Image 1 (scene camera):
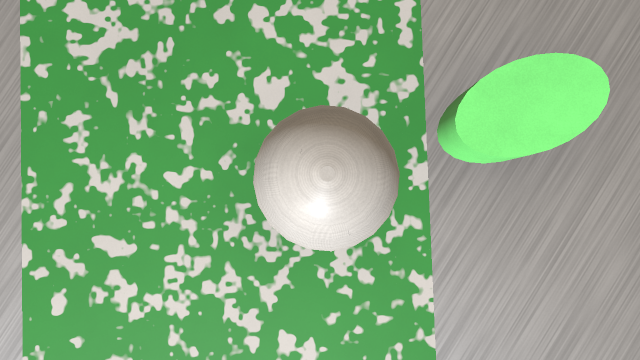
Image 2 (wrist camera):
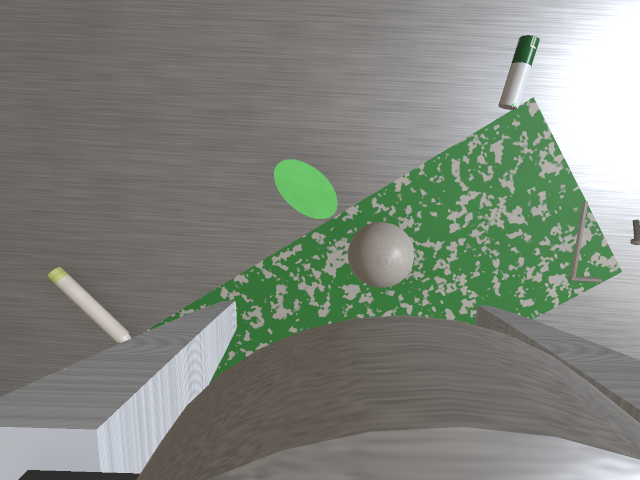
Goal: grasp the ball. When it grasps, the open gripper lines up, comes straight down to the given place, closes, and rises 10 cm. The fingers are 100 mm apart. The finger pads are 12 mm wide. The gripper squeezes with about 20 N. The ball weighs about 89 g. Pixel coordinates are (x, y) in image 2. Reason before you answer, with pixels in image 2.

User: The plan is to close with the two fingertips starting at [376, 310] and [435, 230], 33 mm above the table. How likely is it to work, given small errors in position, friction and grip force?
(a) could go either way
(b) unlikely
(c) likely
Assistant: Way in: clear.
The fingers overlap it by 21 mm from their tips.
They meet a corner or a slope.
That's too steep for friction to hold.
Answer: b
